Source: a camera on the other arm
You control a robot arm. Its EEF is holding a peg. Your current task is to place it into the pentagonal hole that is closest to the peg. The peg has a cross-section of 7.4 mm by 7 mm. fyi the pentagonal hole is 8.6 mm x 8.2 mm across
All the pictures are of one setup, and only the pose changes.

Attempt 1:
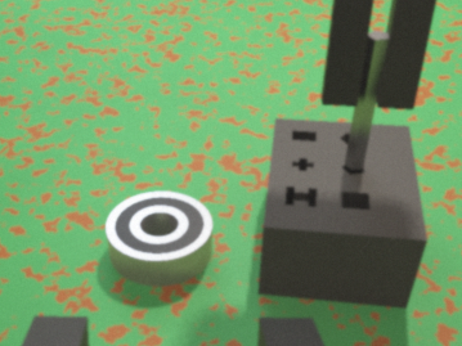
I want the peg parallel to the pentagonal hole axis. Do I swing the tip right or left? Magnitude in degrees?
0°

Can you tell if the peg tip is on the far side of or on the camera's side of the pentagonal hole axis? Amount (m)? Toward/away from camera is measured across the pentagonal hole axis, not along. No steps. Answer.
0.0000 m

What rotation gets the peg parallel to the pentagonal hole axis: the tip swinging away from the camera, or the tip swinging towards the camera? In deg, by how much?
0°
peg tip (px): (354, 164)
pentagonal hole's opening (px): (354, 168)

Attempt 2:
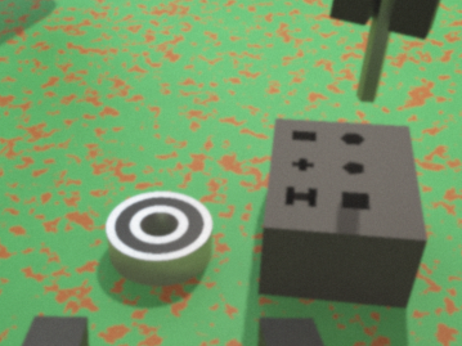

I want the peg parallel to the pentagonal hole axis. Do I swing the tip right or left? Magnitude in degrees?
2° right

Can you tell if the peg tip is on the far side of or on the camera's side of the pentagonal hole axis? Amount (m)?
0.0016 m to the far side

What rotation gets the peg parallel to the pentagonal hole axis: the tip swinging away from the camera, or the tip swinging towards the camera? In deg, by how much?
1° away
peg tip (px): (366, 97)
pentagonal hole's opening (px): (354, 168)
